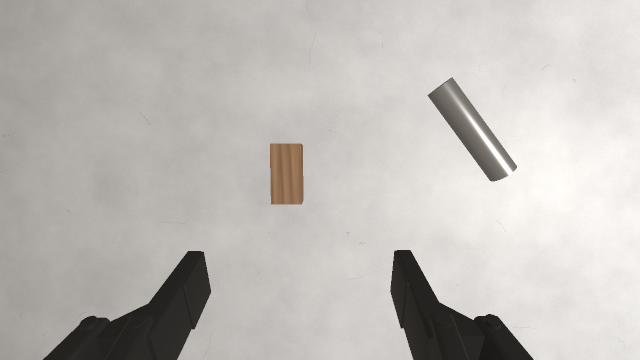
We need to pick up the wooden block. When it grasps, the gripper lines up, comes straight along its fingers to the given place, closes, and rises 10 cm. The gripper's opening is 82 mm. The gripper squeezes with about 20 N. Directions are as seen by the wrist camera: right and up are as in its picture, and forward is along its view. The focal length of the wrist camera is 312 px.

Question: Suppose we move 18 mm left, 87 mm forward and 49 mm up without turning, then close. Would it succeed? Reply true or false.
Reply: true

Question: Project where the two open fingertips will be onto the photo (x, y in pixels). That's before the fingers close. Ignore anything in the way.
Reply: [225, 168] and [339, 167]

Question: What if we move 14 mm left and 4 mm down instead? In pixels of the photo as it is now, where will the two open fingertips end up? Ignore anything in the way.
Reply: [176, 280] and [361, 280]

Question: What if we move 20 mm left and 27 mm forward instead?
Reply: [188, 257] and [342, 256]
